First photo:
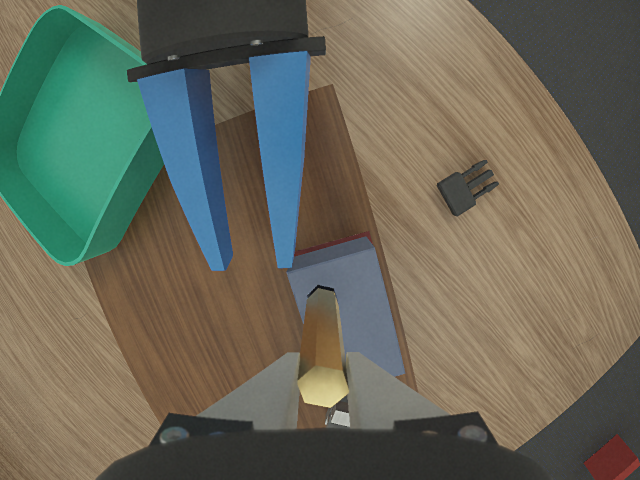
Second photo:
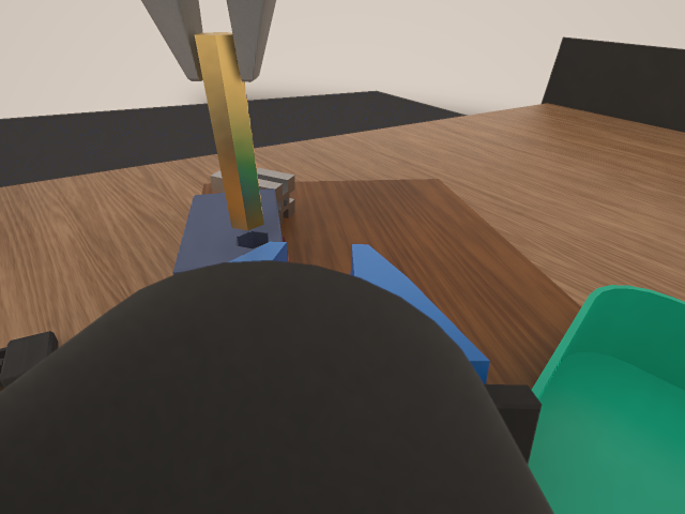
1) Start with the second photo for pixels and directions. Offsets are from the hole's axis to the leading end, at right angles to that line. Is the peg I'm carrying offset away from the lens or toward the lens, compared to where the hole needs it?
It's offset toward the lens.
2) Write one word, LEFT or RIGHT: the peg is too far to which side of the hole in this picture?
LEFT
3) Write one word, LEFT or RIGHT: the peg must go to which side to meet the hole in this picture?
RIGHT
